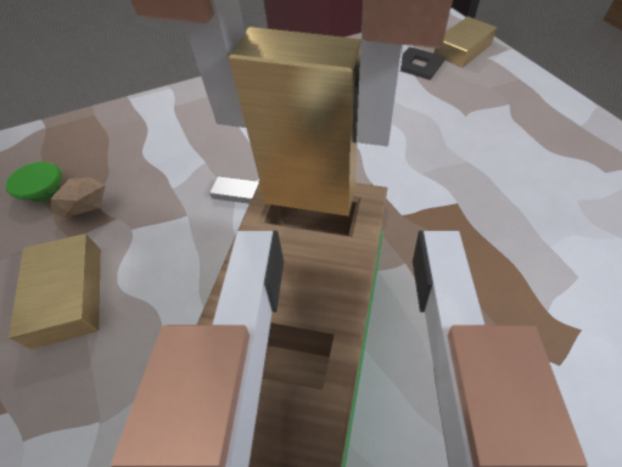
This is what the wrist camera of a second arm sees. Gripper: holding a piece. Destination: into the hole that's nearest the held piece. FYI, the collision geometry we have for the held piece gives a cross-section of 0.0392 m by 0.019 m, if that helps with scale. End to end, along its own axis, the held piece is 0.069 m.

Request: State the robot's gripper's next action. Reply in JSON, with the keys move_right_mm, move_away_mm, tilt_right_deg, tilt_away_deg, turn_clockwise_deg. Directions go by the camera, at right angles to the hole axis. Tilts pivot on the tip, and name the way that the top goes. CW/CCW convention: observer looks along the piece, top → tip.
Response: {"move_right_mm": -0.9, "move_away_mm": 0.7, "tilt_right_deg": 0, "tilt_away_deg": 0, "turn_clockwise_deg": 0}

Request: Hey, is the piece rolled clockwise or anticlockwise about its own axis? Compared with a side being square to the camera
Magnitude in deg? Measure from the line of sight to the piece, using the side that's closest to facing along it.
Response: Clockwise, 17°

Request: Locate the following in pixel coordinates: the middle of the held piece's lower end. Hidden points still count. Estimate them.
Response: [311, 195]

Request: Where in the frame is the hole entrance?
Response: [310, 209]

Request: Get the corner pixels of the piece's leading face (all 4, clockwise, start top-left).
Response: [278, 177], [353, 187], [347, 215], [267, 203]

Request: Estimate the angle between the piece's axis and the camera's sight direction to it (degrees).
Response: 43°

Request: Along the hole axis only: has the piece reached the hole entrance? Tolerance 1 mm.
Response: No

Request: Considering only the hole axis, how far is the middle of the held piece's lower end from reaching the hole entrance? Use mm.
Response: 10.8 mm

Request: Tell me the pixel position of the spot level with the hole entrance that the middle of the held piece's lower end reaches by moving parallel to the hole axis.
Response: [312, 210]

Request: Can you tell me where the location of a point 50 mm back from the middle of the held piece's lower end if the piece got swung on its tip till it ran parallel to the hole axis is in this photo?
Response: [302, 99]
